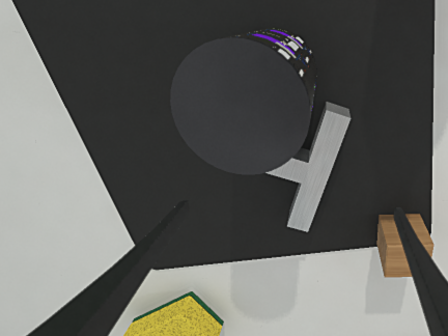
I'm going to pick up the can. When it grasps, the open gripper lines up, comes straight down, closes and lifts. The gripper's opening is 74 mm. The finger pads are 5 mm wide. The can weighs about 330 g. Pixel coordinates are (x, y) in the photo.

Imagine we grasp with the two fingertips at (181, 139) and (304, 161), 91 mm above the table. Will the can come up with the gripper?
No
